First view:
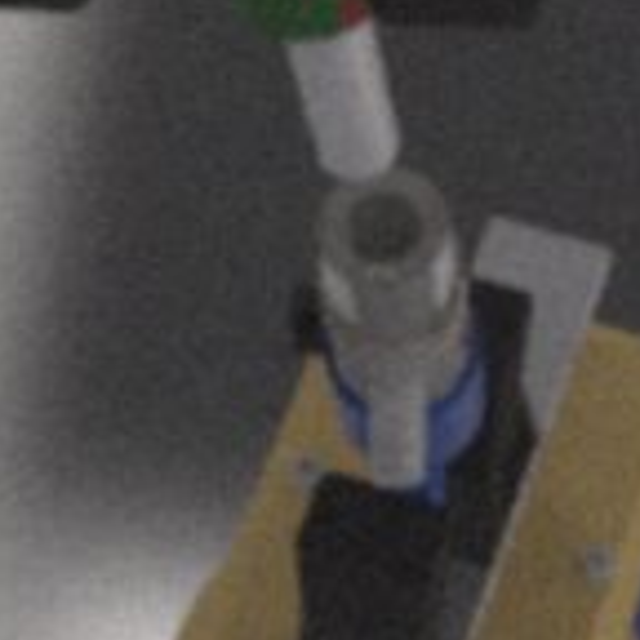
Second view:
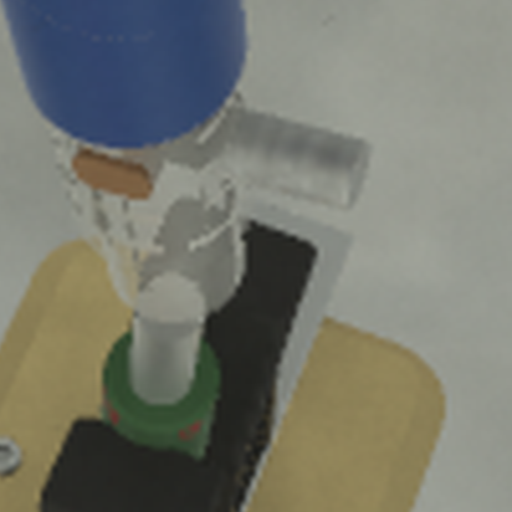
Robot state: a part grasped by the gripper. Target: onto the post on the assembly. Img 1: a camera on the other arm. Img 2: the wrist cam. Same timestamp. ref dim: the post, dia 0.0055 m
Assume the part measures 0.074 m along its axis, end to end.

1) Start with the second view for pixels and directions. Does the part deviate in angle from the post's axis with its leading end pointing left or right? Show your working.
Leading end at (176,263)
30 mm back along its center line: (130,36)
If it were straight, that would be at (199,94)
The difference has a component of 76.3 px left
At about 16.54 px/mm, that's 76.3 / 16.54 = 4.6 mm
Its rear end leans asin(4.6 / 30) = 9° that way, so its leading end points right
Answer: Right
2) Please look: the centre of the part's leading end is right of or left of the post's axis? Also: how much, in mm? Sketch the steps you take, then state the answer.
Leading end at (176,263), post at (170,307)
Gap along the axis ≈ 10.6 mm
Pushed straight on, it lands at (170,310)
Its miss has a component of 0.5 px right
Scale that way ≈ 12.87 px/mm
Offset = 0.5 / 12.87 = 0.0 mm
Answer: 0.0 mm
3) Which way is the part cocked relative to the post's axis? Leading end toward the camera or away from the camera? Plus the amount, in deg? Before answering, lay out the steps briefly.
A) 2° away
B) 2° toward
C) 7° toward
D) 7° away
Leading end at (176,263)
30 mm back along its center line: (130,36)
If it were straight, that would be at (199,94)
The difference has a component of 53.3 px away from the camera
At about 15.27 px/mm, that's 53.3 / 15.27 = 3.5 mm
Its rear end leans asin(3.5 / 30) = 7° that way, so its leading end points toward the camera
Answer: C
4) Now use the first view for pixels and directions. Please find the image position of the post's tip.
(358,146)
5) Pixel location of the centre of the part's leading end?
(382,227)
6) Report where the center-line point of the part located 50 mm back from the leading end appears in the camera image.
(412,413)
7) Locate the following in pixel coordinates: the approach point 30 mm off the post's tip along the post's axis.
(411,349)
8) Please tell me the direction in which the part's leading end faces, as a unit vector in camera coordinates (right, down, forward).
[-0.16, -0.21, -0.97]
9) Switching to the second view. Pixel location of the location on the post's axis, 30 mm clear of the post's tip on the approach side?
(190,159)
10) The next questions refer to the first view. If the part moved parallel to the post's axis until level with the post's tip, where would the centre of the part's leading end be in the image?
(361,147)
